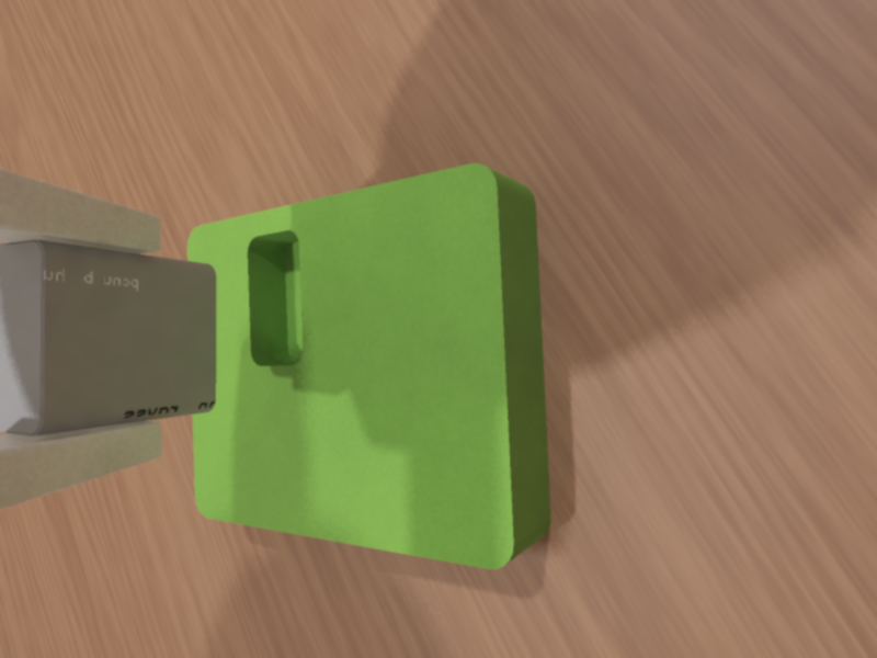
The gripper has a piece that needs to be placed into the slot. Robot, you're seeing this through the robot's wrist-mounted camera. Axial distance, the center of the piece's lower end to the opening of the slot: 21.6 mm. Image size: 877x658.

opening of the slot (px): (274, 299)
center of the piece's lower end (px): (189, 338)
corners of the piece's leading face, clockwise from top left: (163, 267), (218, 262), (217, 413), (162, 409)
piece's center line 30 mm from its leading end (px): (24, 337)
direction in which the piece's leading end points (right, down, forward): [0.46, 0.02, 0.89]
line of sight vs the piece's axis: 50 degrees
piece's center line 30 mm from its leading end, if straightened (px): (15, 340)
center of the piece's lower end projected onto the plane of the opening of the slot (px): (274, 337)

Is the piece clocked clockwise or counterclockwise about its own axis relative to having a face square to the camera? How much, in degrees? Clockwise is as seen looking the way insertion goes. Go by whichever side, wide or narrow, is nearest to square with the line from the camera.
0 degrees

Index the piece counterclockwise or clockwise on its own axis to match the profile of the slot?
counterclockwise

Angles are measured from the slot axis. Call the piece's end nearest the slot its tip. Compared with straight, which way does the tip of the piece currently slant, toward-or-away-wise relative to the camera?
Away from the camera
